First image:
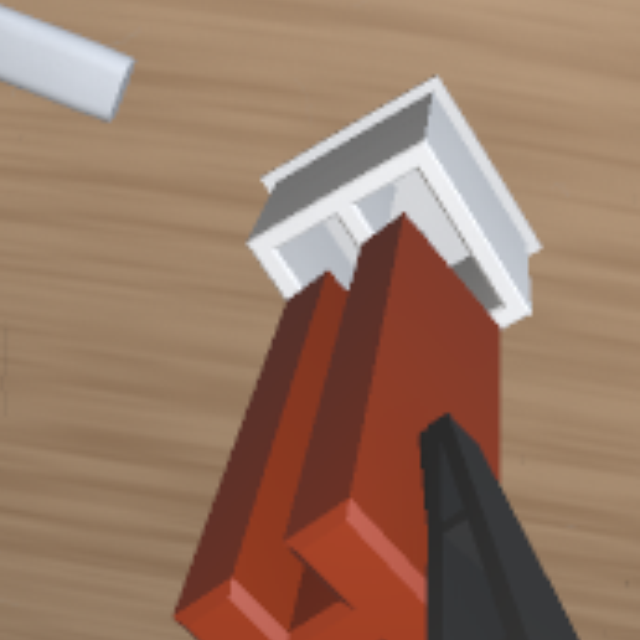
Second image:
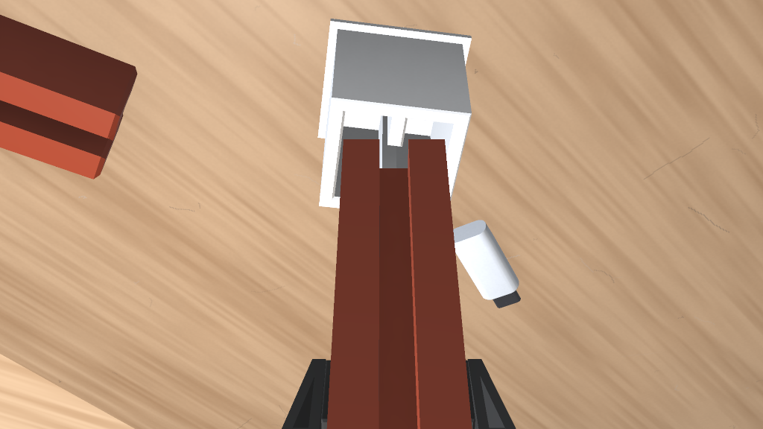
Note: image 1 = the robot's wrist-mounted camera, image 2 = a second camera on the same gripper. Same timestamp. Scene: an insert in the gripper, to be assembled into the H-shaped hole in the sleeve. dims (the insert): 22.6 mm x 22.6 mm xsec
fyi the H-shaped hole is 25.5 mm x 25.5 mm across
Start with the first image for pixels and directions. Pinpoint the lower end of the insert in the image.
(393, 309)
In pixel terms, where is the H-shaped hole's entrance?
(389, 278)
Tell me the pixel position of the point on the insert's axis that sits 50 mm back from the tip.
(364, 475)
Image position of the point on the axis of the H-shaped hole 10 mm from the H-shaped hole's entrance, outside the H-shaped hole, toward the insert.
(384, 302)
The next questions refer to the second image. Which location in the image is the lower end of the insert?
(393, 176)
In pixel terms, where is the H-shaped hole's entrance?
(392, 162)
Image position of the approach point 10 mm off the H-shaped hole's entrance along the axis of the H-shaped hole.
(392, 188)
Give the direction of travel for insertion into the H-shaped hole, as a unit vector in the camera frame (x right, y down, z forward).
[0.00, -0.65, 0.76]
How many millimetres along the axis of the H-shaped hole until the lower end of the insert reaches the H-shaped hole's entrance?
8 mm
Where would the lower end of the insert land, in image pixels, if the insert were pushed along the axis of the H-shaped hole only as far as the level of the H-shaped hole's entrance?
(393, 155)
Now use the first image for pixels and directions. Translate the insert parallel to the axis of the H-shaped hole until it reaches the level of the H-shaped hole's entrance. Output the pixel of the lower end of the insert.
(397, 289)
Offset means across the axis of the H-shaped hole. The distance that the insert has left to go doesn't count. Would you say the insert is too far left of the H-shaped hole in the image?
No
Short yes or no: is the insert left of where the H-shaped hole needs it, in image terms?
No
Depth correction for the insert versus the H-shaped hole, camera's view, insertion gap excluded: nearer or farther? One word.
nearer
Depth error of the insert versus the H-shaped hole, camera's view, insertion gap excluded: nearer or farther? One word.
farther
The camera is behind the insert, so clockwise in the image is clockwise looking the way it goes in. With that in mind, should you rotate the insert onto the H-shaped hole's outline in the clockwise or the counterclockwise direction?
Rotate it in the clockwise direction.
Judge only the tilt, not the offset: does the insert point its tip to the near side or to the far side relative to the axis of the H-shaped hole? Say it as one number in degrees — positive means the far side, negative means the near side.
0
